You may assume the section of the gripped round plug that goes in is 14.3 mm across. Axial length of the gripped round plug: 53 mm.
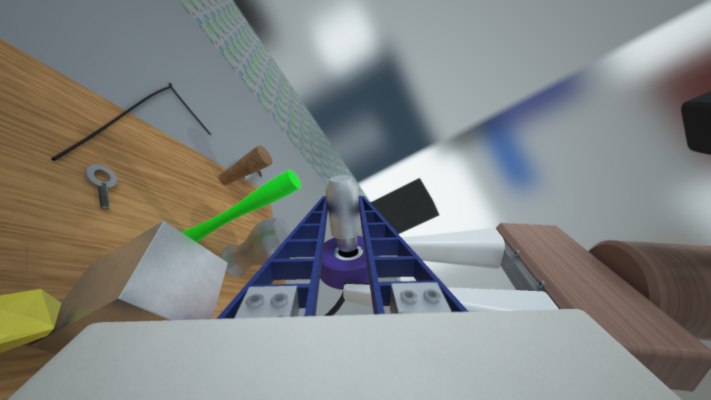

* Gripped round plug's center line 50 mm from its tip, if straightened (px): (344, 182)
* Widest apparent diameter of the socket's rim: 21 px
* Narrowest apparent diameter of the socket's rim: 12 px
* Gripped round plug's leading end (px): (348, 248)
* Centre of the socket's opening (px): (348, 251)
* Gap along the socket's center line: 1 mm
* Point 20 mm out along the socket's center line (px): (346, 226)
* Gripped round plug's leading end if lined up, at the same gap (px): (348, 250)
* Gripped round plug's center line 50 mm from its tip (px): (340, 182)
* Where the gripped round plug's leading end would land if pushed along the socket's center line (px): (348, 249)
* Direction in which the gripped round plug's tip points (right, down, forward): [0.09, 0.92, 0.38]
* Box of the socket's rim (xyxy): [337, 246, 358, 257]
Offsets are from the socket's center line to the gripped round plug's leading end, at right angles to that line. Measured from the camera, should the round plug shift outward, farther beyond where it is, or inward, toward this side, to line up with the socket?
Inward
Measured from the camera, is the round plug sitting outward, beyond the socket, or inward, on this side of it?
Outward
